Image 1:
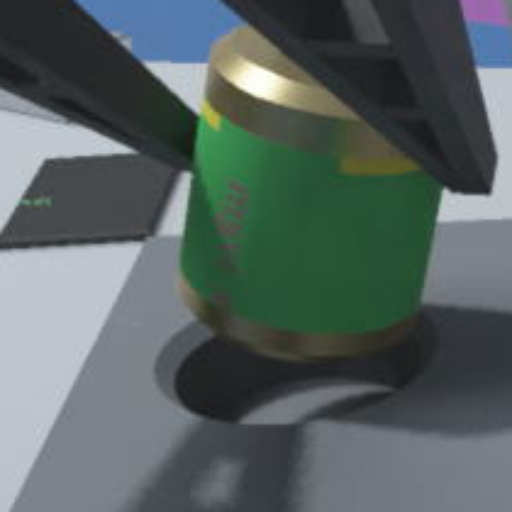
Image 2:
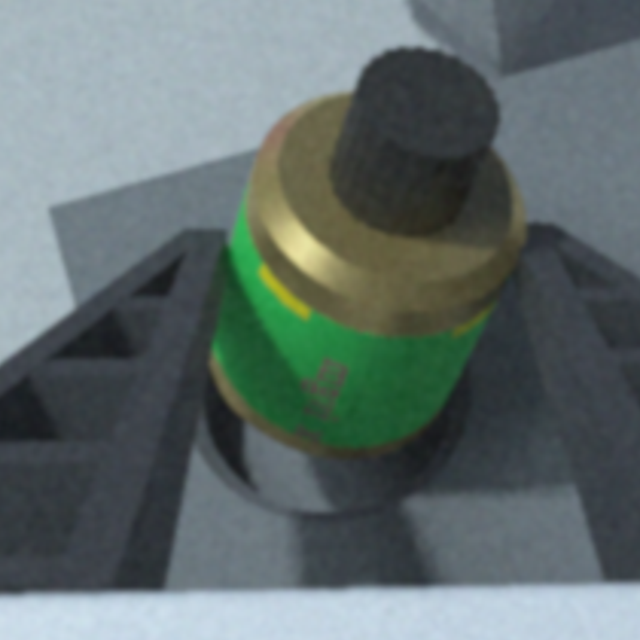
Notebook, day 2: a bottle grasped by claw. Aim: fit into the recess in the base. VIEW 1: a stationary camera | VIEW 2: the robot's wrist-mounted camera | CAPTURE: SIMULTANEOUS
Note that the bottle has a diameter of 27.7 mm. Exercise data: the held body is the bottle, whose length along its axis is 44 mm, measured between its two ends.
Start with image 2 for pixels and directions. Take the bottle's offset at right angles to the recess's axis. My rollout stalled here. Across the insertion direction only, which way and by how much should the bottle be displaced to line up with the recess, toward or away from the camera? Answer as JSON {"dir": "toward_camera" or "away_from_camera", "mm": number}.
{"dir": "toward_camera", "mm": 1.0}

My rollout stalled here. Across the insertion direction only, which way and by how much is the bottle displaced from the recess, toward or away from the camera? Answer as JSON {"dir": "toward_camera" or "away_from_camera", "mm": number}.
{"dir": "away_from_camera", "mm": 1.0}

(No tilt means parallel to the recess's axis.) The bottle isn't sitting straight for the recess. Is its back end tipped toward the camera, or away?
Away

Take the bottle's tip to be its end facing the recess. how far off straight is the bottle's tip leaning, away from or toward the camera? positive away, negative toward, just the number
-5°

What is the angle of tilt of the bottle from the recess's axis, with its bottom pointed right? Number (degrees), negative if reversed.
-14

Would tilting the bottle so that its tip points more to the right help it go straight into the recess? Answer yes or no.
yes
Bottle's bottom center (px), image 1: (295, 311)
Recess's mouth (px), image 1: (296, 351)
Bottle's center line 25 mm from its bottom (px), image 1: (329, 110)
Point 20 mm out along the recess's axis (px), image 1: (276, 192)
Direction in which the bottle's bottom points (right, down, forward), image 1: [-0.18, 0.91, 0.37]
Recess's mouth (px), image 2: (327, 385)
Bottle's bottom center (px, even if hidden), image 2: (326, 358)
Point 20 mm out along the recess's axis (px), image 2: (323, 298)
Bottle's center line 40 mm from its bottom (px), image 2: (419, 126)
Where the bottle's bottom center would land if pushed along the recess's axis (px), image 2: (327, 377)
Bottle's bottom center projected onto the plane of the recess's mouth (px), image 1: (299, 347)
